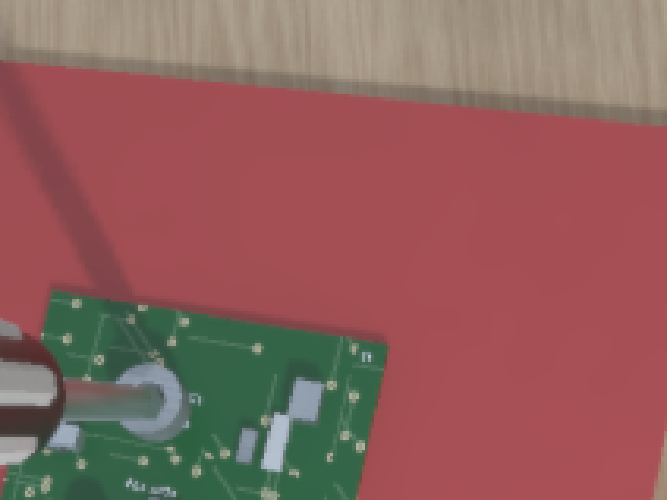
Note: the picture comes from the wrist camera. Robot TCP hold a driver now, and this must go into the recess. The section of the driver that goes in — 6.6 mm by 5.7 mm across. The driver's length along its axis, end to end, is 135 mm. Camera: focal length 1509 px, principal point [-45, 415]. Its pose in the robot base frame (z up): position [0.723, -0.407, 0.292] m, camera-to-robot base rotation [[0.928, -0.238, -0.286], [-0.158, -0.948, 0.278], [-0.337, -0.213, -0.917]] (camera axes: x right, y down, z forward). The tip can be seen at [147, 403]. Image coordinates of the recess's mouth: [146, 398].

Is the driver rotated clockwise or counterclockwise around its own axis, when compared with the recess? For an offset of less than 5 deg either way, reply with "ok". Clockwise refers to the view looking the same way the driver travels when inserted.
counterclockwise
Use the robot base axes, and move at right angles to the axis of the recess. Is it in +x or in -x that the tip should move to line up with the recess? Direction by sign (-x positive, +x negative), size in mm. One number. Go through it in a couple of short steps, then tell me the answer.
Move right ≈ -2.4 mm, along [0.99, -0.17, 0.00]
Move down in the image ≈ -3.6 mm, along [-0.17, -0.99, 0.00]
x: -2.4 × 0.99 + -3.6 × -0.17 = -1.8 mm
Answer: 1.8
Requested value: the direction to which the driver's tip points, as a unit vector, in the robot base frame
[0.08, 0.19, -0.98]
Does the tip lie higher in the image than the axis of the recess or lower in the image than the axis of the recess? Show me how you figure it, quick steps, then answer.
Tip at [147, 403], recess at [146, 398]
Gap along the axis ≈ 9.9 mm
Pushed straight in, it lands at [159, 415]
Its miss has a component of 18.3 px down in the image
Scale that way ≈ 5.12 px/mm
Offset = 18.3 / 5.12 = 3.6 mm
Answer: lower
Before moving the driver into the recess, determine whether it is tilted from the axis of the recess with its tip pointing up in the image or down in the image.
up
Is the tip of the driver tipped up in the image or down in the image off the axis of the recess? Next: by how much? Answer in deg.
12 deg up
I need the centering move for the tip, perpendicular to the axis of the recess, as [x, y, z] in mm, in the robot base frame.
[-1.7, 3.9, 0.0]
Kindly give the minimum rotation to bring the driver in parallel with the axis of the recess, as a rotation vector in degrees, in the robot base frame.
[-11, 5, 0]
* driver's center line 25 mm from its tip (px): [109, 402]
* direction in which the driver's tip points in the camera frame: [0.37, 0.01, 0.93]
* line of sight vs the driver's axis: 15 deg
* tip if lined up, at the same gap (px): [134, 386]
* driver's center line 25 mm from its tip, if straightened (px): [115, 371]
